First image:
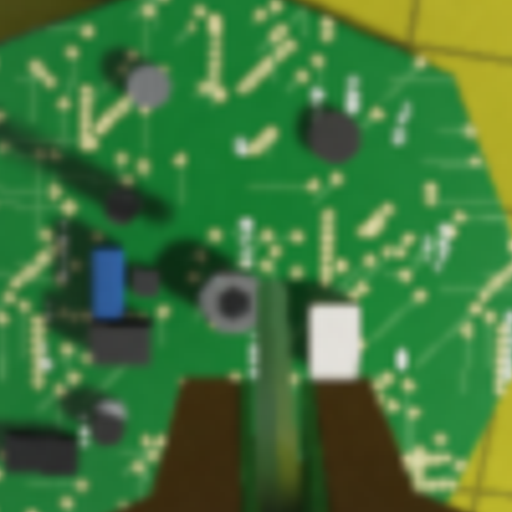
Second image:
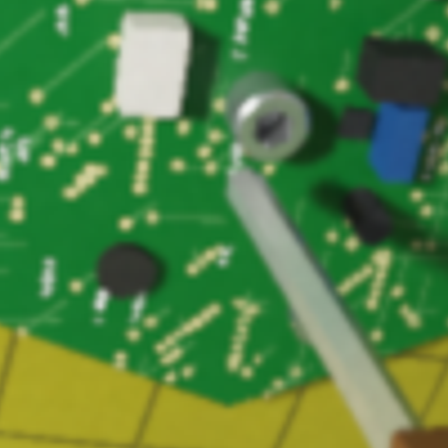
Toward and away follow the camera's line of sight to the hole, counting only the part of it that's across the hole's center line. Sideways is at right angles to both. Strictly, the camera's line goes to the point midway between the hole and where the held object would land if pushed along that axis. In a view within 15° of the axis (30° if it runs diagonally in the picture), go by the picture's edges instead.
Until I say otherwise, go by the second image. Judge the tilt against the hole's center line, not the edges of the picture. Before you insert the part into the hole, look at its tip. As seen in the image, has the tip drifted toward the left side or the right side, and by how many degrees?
The left side, 4 degrees
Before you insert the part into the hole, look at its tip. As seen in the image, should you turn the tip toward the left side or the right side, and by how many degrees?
The right side, 4 degrees
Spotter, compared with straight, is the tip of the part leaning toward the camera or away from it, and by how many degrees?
Away from the camera, 3°
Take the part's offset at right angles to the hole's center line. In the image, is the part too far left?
Yes
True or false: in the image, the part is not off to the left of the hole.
False
